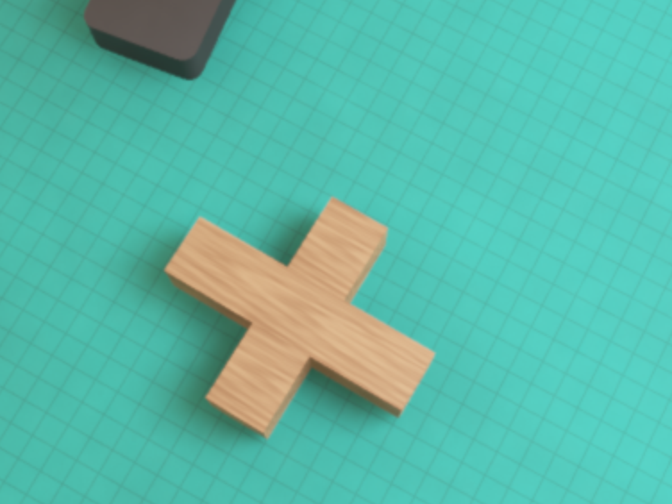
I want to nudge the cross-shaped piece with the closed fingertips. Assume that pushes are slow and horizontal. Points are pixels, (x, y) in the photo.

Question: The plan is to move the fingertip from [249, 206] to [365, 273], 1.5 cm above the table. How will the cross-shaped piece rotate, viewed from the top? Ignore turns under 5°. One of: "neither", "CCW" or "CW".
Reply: CW

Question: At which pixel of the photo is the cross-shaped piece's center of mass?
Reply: [299, 318]

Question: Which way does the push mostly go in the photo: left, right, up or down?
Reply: right
